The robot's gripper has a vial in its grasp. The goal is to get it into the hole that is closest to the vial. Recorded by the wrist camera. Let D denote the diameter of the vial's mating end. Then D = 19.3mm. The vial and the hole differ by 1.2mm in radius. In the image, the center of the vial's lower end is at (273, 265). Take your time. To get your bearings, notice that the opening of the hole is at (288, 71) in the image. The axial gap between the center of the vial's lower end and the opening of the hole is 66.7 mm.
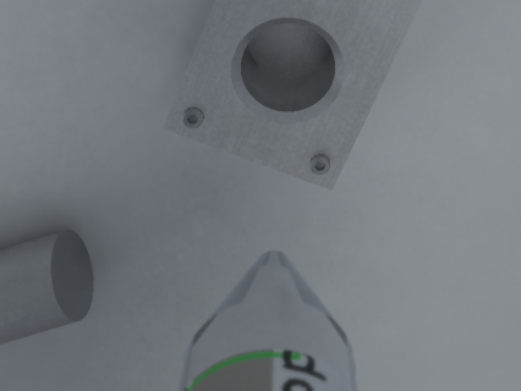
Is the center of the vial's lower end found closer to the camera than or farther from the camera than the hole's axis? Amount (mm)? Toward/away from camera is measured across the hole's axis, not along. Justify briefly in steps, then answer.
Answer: Leading end at (273, 265), hole at (288, 71)
Gap along the axis ≈ 66.7 mm
Pushed straight in, it lands at (287, 75)
Its miss has a component of 4.2 px farther from the camera
Scale that way ≈ 4.14 px/mm
Offset = 4.2 / 4.14 = 1.0 mm
So: farther, 1.0 mm
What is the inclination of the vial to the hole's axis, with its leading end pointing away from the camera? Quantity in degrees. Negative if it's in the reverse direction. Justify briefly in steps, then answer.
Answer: Leading end at (273, 265)
10 mm back along its center line: (271, 321)
If it were straight, that would be at (269, 318)
The difference has a component of 2.4 px farther from the camera
At about 7.05 px/mm, that's 2.4 / 7.05 = 0.3 mm
Its back end leans asin(0.3 / 10) = 2° that way, so its leading end points closer to the camera
So: -2
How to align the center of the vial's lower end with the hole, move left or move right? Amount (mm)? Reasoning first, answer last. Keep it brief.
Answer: Leading end at (273, 265), hole at (288, 71)
Gap along the axis ≈ 66.7 mm
Pushed straight in, it lands at (287, 75)
Its miss has a component of 0.3 px left
Scale that way ≈ 4.42 px/mm
Offset = 0.3 / 4.42 = 0.1 mm
So: right, 0.1 mm
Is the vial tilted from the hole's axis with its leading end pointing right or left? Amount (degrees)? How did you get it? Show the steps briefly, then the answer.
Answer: Leading end at (273, 265)
10 mm back along its center line: (271, 321)
If it were straight, that would be at (269, 318)
The difference has a component of 1.7 px right
At about 8.18 px/mm, that's 1.7 / 8.18 = 0.2 mm
Its back end leans asin(0.2 / 10) = 1° that way, so its leading end points left
So: left, 1°
